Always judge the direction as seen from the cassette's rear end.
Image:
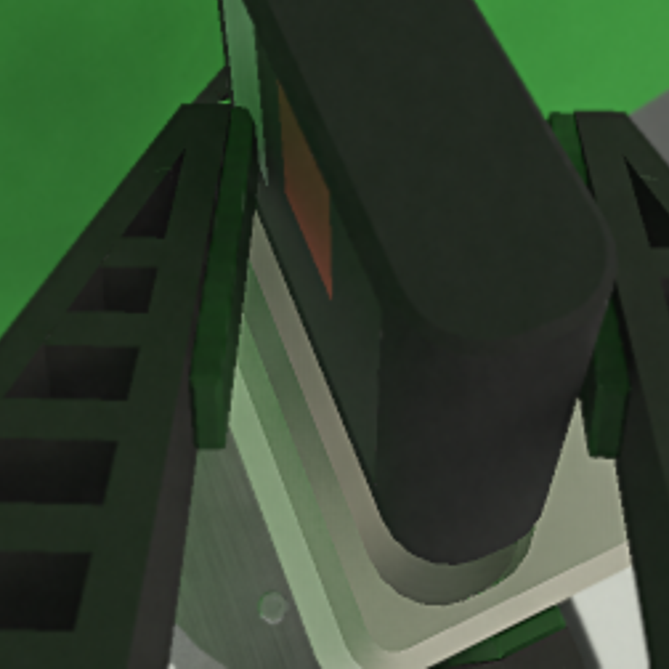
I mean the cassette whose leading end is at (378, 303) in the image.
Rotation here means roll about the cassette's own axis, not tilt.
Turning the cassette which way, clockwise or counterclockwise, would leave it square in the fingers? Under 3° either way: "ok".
Clockwise
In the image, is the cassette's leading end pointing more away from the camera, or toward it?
Away
